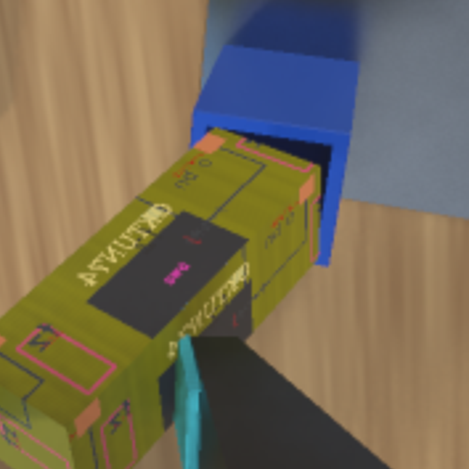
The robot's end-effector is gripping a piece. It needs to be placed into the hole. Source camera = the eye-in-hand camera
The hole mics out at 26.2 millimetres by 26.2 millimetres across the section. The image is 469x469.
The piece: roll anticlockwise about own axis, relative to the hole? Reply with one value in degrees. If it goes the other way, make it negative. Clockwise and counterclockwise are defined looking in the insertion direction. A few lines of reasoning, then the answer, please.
Across its tip, its midline runs from (217, 172) to (319, 214)
Matched to the hole, that would run from (217, 170) to (319, 216)
So it's rolled about 3° anticlockwise
Answer: 3
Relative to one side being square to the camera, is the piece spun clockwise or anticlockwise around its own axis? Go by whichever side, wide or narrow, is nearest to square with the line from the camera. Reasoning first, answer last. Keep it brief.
Across its tip, its midline runs from (217, 172) to (319, 214)
Square to the camera, that would run from (224, 151) to (310, 235)
So it's rolled about 33° anticlockwise
Answer: Anticlockwise
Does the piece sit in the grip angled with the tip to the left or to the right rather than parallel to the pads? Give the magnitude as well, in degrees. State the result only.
Right, 41 degrees
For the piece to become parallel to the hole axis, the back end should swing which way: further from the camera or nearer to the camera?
Nearer
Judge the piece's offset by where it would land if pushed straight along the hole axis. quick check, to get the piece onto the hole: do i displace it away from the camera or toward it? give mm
away from the camera, 9.1 mm
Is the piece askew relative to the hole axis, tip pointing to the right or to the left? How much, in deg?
Right, 22 degrees
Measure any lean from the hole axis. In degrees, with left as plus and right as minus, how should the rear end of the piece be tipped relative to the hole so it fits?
-22°
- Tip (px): (266, 192)
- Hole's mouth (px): (261, 190)
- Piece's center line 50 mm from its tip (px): (102, 357)
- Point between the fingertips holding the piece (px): (74, 377)
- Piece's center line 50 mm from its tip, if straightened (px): (225, 348)
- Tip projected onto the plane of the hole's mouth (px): (276, 154)
